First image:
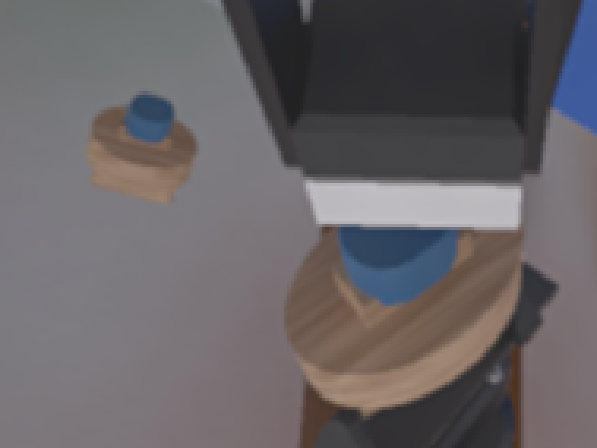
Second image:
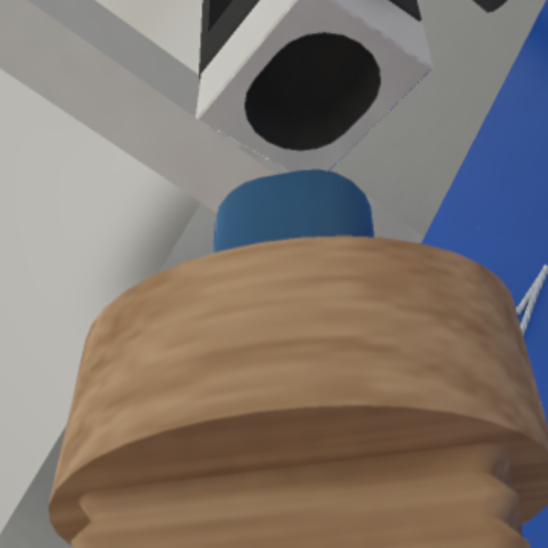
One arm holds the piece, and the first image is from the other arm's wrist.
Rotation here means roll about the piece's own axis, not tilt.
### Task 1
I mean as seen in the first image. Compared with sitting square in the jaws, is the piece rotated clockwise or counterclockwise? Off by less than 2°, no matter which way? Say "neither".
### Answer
clockwise
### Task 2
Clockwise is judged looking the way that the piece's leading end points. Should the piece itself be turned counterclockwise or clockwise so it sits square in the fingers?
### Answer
clockwise
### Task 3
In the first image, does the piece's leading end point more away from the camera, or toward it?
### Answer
toward
